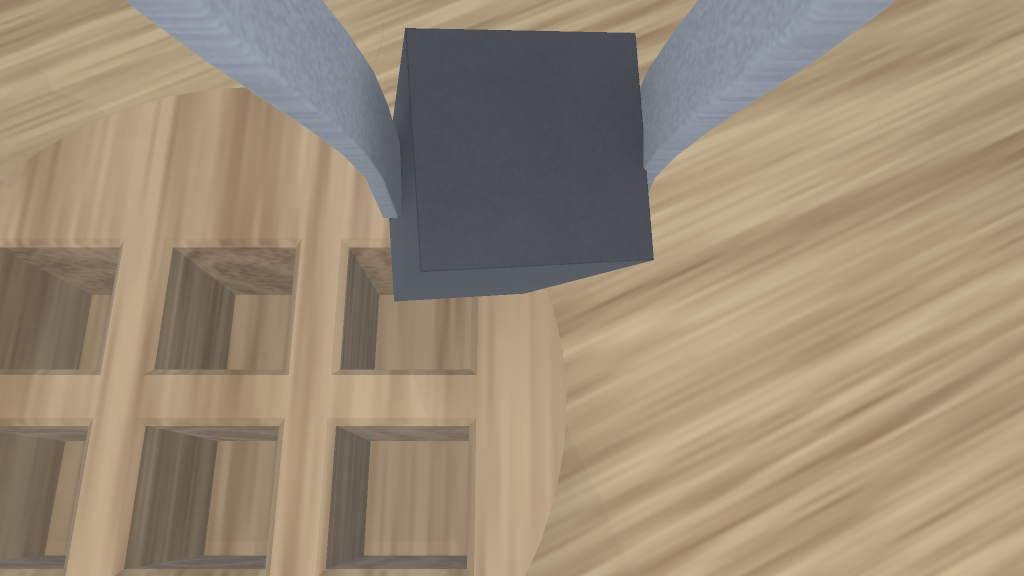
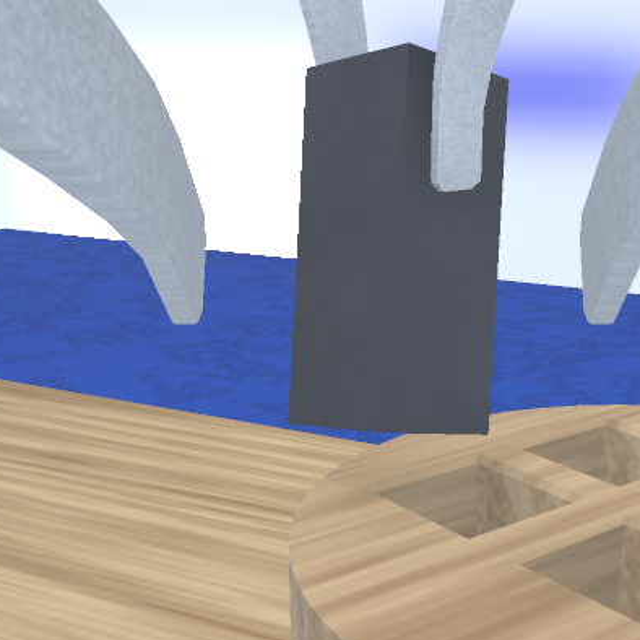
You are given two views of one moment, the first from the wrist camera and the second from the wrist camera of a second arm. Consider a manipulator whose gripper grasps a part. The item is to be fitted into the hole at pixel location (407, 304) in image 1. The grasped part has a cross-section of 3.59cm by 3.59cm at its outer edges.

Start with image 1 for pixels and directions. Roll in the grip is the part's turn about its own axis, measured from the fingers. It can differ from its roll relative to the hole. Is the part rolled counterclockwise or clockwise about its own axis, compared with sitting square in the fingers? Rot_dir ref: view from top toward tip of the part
Counterclockwise
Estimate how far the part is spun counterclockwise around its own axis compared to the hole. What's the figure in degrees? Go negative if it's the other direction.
5
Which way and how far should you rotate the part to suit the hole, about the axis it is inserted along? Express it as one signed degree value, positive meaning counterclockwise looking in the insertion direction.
-5°
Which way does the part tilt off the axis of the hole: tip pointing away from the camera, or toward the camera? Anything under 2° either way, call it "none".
Away
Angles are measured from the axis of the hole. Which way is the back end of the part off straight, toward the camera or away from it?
Toward the camera, by 16°.
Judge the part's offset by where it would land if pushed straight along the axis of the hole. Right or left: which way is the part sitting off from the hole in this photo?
right
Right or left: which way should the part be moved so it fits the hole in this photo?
left
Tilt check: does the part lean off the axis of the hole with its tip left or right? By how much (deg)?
Left, 7°
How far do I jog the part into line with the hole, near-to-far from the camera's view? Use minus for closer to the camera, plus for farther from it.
-10.1 mm
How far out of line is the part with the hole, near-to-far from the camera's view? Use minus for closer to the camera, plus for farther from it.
+10.1 mm
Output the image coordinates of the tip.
[456, 232]
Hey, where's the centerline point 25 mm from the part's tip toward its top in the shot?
[469, 217]
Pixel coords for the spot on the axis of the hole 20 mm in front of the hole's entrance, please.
[396, 284]
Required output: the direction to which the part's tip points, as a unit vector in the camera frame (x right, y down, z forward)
[-0.21, 0.07, 0.98]
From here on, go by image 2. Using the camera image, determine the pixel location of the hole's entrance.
[473, 492]
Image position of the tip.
[388, 429]
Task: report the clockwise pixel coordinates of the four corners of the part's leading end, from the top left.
[287, 424], [388, 426], [488, 435], [387, 432]
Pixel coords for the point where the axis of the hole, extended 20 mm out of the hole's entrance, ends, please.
[476, 418]
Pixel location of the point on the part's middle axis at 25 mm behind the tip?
[393, 330]
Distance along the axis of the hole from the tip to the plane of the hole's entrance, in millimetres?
16.2 mm
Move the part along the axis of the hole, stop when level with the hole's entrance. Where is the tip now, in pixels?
[387, 488]
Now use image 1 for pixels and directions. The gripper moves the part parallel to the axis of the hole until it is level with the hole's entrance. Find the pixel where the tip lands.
[460, 252]
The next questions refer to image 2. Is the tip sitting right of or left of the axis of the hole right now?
Left
